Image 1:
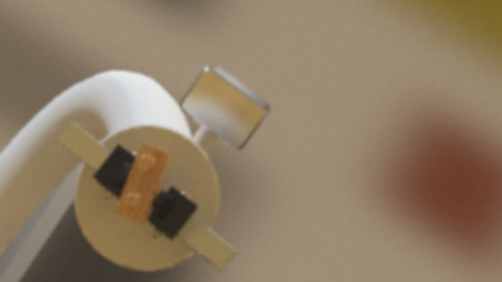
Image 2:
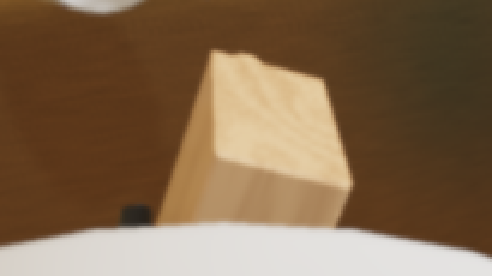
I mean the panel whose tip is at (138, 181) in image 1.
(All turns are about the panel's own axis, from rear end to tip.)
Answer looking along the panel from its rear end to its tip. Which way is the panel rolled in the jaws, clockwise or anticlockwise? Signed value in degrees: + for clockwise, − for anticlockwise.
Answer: 17
